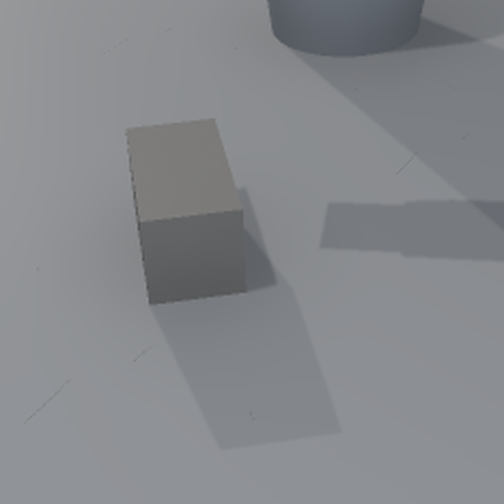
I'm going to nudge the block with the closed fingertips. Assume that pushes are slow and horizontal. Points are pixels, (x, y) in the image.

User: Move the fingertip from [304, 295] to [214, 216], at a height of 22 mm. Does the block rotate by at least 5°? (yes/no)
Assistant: no
